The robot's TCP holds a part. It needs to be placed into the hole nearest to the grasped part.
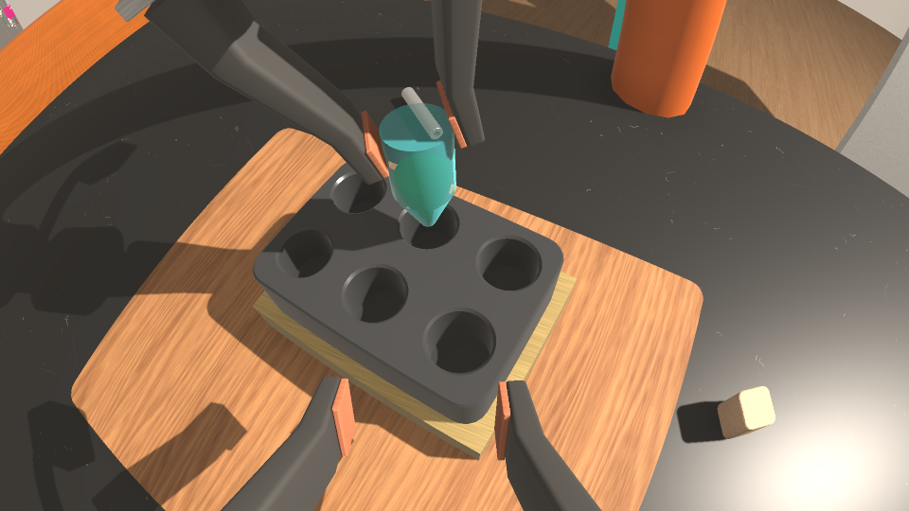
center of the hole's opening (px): (427, 223)
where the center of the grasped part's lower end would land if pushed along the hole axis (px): (429, 233)
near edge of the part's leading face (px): (429, 226)
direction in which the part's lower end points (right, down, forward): [0.03, 0.53, 0.84]
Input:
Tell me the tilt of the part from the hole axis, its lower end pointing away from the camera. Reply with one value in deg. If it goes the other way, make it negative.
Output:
0
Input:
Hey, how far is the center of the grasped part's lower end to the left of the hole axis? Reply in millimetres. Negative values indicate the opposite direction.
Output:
-0.3
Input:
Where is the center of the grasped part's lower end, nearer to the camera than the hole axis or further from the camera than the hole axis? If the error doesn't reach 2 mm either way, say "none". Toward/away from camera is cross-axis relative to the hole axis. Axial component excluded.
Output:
nearer
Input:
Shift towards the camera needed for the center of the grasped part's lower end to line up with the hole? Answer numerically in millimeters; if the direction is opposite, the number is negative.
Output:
-5.8
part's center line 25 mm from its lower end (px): (423, 181)
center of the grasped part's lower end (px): (428, 220)
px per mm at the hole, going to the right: 2.2
